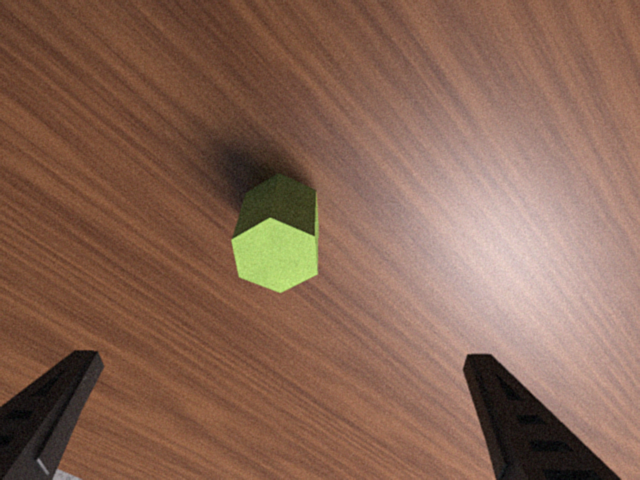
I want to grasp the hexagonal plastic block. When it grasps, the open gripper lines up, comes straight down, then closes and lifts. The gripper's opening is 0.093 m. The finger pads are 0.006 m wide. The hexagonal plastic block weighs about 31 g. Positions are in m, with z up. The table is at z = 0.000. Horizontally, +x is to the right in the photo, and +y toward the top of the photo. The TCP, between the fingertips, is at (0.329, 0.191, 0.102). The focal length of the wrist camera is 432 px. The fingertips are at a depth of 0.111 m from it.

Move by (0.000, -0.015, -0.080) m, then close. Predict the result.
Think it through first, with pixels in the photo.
Open fingertips: (192, 231) and (409, 233)
Their height above the table: 0.022 m
Way in: clear.
The fingers overlap it by 0.016 m from their tips.
Width at the pads: 0.032 m
Once gripped, the pads press on it head-on.
Weight: about 31 g
Center of mass: (279, 231), 0.001 m horizontally from the middle of where it's gripped
The pads can hold that.
Answer: It's held firmly, and lifts cleanly.

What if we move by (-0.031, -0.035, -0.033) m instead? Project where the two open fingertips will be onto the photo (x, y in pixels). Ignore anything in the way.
(83, 349) and (337, 352)

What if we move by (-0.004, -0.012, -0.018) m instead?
(126, 337) and (429, 340)
